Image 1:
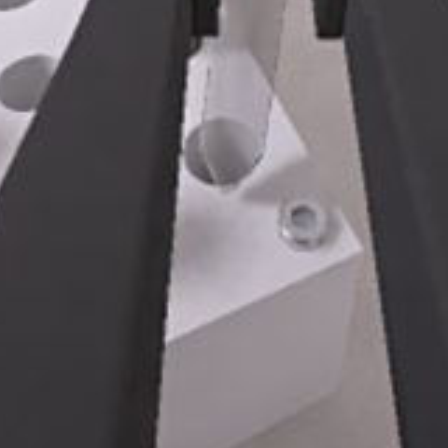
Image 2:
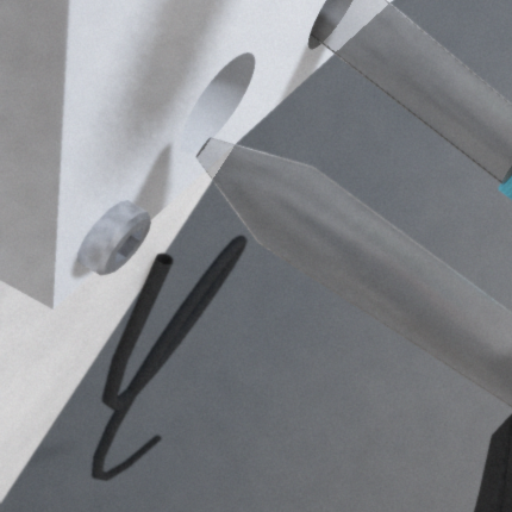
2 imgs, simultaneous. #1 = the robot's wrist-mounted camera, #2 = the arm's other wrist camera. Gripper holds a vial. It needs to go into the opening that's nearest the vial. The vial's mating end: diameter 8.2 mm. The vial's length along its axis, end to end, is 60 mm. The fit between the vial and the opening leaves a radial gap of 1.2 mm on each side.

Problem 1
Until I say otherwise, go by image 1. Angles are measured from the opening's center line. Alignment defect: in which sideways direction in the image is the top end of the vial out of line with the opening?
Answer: Right
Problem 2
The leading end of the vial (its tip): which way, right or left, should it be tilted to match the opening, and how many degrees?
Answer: Right, 5°
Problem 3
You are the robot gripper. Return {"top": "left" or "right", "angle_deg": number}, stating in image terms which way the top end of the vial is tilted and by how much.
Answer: {"top": "right", "angle_deg": 5}
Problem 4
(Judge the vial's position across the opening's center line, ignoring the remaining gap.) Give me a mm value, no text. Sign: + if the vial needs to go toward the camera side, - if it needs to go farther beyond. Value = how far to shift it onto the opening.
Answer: -7
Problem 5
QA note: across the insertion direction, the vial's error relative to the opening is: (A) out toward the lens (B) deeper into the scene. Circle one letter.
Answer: A
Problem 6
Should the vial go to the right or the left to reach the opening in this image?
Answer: The left
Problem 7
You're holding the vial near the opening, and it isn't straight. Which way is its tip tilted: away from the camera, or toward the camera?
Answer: toward
